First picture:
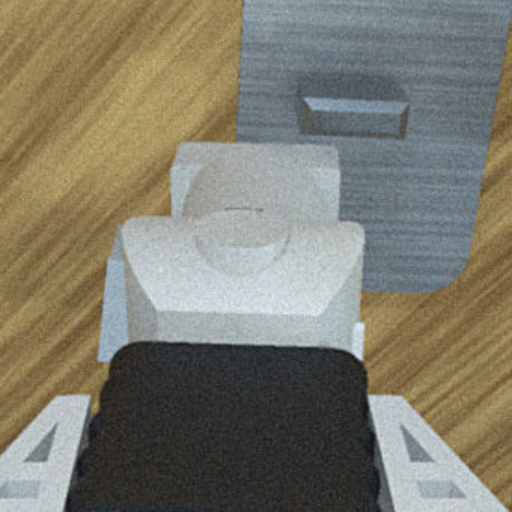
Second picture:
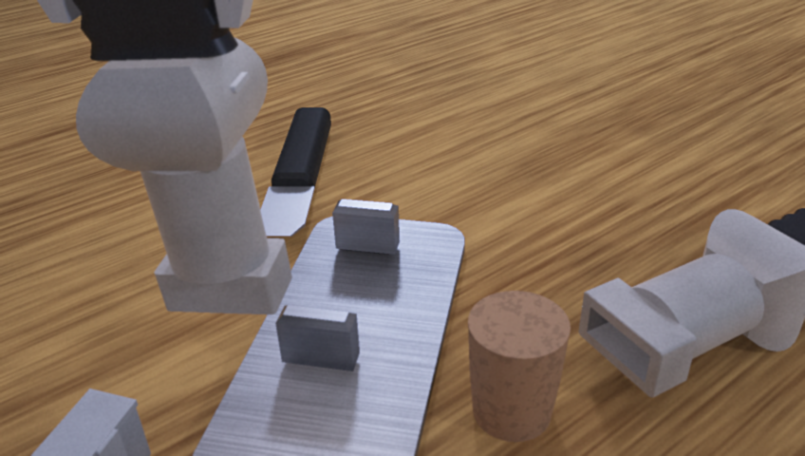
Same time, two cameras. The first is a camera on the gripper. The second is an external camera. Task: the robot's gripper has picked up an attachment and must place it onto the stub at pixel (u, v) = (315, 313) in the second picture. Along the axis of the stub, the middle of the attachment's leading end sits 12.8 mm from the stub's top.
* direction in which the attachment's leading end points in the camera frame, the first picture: [0.07, -0.43, 0.90]

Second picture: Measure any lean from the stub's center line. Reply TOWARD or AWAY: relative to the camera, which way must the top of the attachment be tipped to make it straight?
TOWARD

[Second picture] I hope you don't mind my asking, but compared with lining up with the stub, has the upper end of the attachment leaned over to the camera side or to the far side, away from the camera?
Far side

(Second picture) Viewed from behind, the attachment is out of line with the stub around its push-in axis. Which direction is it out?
Counterclockwise

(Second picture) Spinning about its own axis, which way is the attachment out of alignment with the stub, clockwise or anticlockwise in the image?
It's out anticlockwise.
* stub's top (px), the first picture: (355, 121)
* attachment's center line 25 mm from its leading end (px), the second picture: (210, 220)
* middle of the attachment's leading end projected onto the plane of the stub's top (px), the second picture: (237, 327)
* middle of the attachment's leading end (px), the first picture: (257, 183)
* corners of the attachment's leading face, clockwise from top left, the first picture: (178, 141), (338, 144), (333, 224), (180, 220)
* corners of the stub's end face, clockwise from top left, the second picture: (287, 305), (348, 312), (344, 321), (283, 314)
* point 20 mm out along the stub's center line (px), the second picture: (309, 260)
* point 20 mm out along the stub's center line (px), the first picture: (368, 154)
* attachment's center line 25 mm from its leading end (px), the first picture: (252, 234)
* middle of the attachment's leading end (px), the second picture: (230, 293)
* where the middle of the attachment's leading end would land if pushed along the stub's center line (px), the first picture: (255, 161)

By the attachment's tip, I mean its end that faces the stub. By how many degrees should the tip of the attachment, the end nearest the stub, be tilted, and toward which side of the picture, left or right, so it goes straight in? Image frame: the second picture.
3.3° to the left

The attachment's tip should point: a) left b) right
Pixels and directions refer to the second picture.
a

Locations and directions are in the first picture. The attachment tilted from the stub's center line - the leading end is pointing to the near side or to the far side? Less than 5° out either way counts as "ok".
ok

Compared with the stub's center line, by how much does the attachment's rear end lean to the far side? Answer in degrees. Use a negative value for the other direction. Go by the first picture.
-1.2
